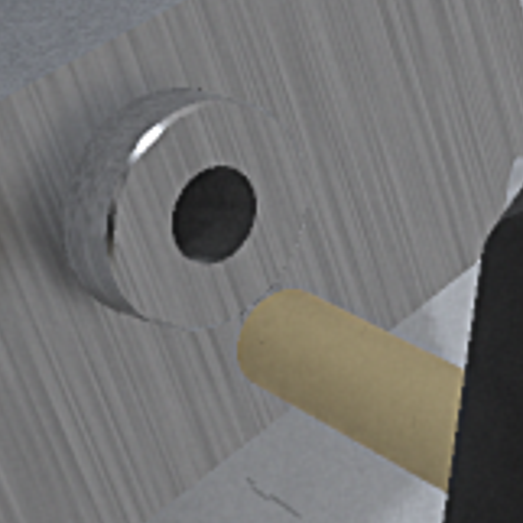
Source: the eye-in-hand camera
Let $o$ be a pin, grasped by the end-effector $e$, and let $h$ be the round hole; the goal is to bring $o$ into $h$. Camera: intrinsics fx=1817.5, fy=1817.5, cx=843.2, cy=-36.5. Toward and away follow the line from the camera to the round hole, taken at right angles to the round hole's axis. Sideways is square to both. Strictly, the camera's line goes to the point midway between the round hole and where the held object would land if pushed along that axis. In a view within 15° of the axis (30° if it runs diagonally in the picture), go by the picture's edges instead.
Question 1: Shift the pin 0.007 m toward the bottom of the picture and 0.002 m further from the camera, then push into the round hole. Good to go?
No. That move goes the wrong way. Swing the pin's rear end 6° toward the top of the picture and 4° further from the camera, pivoting on its tip. Shift the pin 0.007 m toward the top of the picture and 0.002 m further from the camera. Then guide it straight in.
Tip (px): (282, 338)
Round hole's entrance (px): (215, 215)
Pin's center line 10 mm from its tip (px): (364, 381)
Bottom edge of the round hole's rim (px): (196, 263)
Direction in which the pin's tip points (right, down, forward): [-0.75, -0.17, 0.63]
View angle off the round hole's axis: 38°
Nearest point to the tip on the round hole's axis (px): (338, 249)
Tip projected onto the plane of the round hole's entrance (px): (159, 298)
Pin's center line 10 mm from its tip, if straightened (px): (376, 368)
